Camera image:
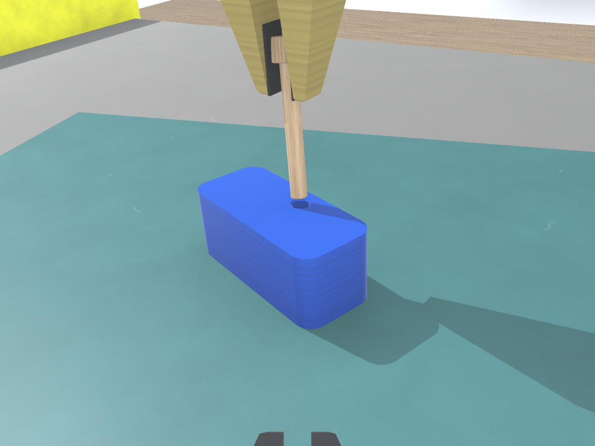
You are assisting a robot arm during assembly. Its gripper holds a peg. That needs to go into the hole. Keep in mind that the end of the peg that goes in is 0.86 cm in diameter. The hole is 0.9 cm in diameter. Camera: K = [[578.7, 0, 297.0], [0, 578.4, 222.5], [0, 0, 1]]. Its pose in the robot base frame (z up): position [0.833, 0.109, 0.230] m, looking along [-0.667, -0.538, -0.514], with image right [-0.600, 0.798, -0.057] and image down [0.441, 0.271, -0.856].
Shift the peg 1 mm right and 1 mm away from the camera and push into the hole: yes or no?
No. Tilt the peg's upper end 11° toward the camera, pivoting on its lower end. Then make that move, and guide it straight in.
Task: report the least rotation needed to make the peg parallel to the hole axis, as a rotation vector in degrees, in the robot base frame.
[-8, 8, 0]
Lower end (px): (299, 197)
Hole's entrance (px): (300, 203)
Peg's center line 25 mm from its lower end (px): (295, 149)
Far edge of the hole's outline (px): (300, 199)
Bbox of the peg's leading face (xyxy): [292, 195, 306, 199]
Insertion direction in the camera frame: [0.06, 0.86, 0.51]
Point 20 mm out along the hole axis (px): (298, 168)
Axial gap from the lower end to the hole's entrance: 4 mm
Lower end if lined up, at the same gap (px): (300, 196)
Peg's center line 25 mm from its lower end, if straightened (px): (296, 152)
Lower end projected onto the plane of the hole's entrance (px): (299, 204)
